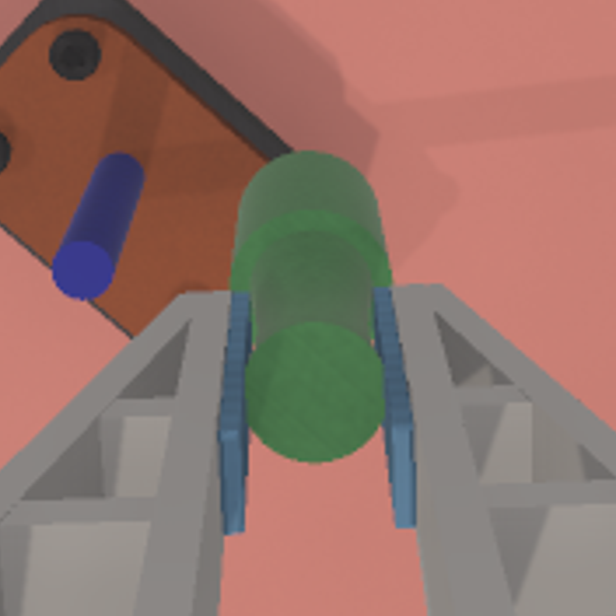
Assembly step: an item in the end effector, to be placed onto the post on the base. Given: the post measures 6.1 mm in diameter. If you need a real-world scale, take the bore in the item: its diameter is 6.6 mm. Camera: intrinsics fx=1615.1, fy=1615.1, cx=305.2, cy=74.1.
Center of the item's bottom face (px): (308, 219)
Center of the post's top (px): (82, 270)
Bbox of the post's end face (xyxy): [51, 241, 113, 300]
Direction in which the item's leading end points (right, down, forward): [-0.01, -0.18, 0.98]
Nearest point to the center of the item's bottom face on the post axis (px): (78, 280)
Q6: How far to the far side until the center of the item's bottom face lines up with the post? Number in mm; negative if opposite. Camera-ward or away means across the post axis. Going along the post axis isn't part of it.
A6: 10.3
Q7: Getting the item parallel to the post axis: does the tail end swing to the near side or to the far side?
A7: Far side
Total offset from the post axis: 23.1 mm
